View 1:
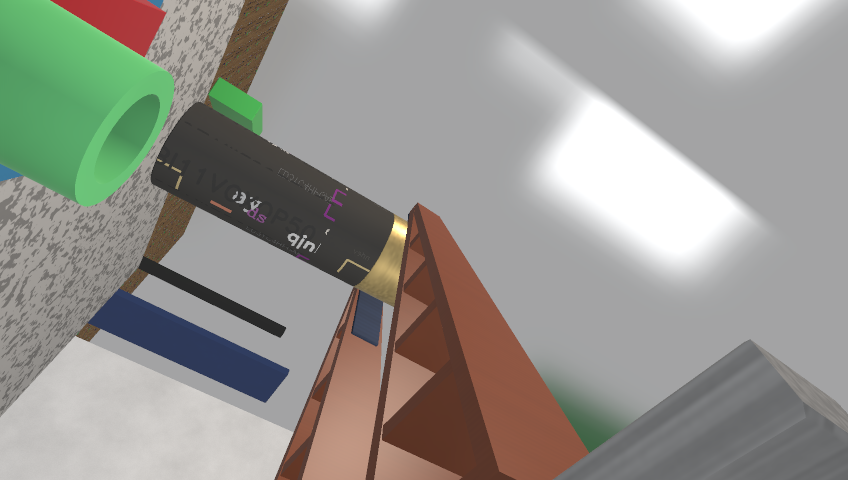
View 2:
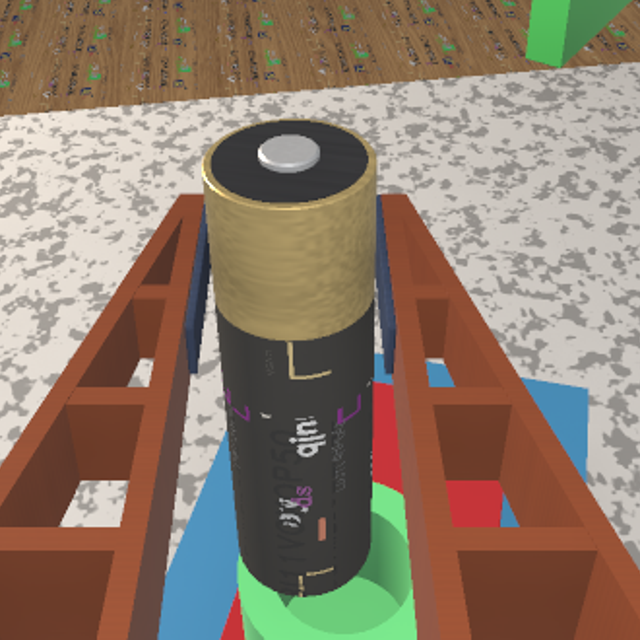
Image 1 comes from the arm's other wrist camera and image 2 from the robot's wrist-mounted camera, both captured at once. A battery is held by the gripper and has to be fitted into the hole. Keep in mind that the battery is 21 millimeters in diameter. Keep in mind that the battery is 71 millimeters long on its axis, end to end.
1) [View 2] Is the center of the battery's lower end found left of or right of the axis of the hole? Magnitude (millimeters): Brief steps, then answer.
Leading end at [304, 538], hole at [342, 565]
Gap along the axis ≈ 9.3 mm
Pushed straight in, it lands at [306, 572]
Its miss has a component of 36.3 px left
Scale that way ≈ 6.08 px/mm
Offset = 36.3 / 6.08 = 6.0 mm
So: left, 6.0 mm
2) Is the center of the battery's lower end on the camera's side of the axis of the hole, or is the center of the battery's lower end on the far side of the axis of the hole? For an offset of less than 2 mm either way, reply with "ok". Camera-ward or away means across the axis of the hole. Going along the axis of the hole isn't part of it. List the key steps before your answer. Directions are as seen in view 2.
View 2: leading end at [304, 538], hole at [342, 565]
View 1: leading end at [175, 142], hole at [129, 139]
Let g be the gap along the axis, d the offset away from view 2's camera, and s the offset to the right in view 2
s ≈ -6.0 mm
In view 2 it looks 4.0 mm out along the axis: 0.54 g + 0.84 d + 0.03 s = 4.0
In view 1 it looks 7.7 mm out along the axis: 0.96 g + 0.24 d + 0.16 s = 7.7
Solving: g = 9.3 mm, d = -1.0 mm
So: ok
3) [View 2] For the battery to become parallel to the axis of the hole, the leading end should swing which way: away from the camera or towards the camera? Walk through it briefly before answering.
If it were straight, the battery would be seen about 34° from end-on
It's seen about 37° from end-on
Its rear end leans 37 - 34 = 3° away from the camera, so its leading end points towards the camera
So: away
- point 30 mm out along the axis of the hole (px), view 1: [252, 208]
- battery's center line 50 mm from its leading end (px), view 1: [370, 248]
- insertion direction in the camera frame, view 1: [-0.83, -0.50, -0.26]
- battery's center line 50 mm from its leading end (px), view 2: [294, 289]
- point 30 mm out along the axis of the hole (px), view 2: [340, 446]
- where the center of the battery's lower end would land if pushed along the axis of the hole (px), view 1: [134, 118]
